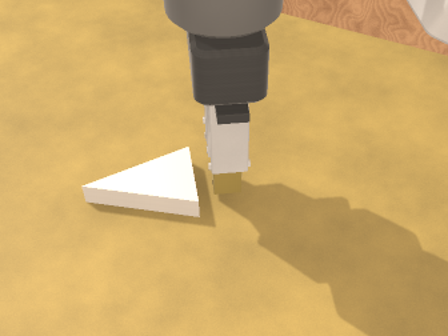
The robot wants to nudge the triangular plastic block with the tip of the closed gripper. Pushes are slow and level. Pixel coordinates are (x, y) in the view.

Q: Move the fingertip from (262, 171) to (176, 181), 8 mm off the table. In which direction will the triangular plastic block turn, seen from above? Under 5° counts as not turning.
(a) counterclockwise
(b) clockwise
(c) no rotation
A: c
